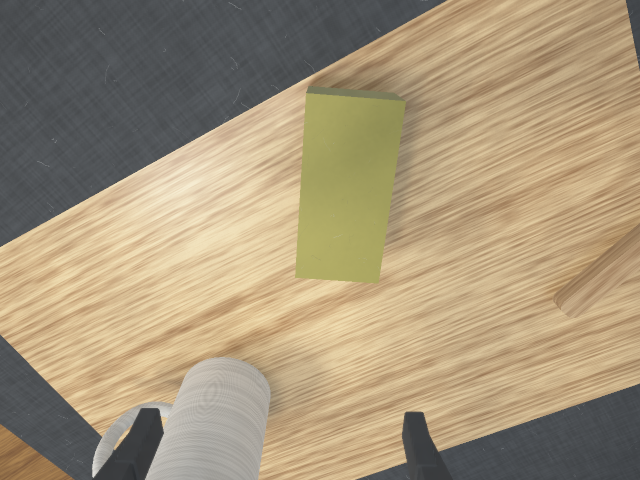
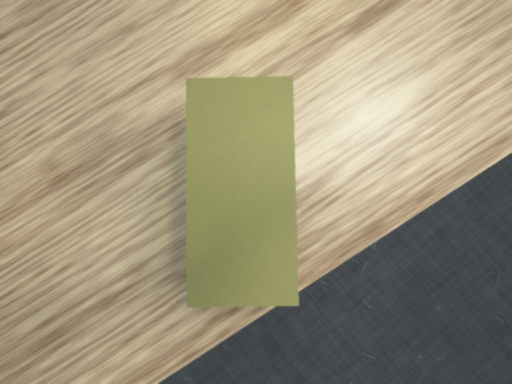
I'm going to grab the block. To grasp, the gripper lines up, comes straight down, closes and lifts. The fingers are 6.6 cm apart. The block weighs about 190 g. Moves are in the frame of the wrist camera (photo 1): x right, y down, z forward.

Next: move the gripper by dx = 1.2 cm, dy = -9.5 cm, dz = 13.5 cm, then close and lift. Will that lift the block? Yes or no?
No

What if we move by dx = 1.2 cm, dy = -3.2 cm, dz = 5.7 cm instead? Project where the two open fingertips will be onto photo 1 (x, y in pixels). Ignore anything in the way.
(244, 282) and (406, 284)

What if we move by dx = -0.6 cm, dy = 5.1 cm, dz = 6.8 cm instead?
(206, 474) and (359, 476)

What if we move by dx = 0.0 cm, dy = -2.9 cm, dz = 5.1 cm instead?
(210, 292) and (377, 294)

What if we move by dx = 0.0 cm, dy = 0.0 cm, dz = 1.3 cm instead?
(177, 402) and (394, 405)
